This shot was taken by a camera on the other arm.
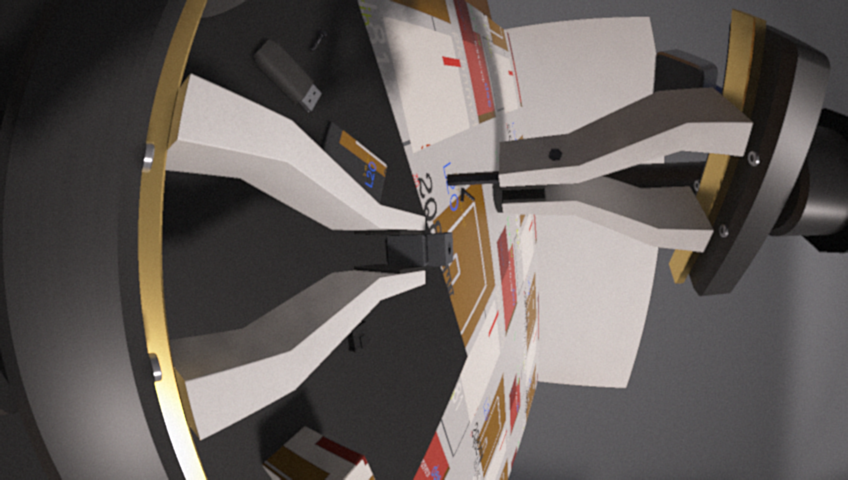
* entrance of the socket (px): (449, 248)
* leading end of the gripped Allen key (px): (447, 180)
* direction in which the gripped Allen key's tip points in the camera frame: [-0.96, 0.02, 0.27]
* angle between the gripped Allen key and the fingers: 2°

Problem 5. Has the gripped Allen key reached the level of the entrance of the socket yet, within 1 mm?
yes
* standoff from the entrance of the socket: 0 mm
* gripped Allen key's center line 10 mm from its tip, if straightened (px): (473, 178)
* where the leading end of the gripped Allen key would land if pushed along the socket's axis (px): (446, 180)

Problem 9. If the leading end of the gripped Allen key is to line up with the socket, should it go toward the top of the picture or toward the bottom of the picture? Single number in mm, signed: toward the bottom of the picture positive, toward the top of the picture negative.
25
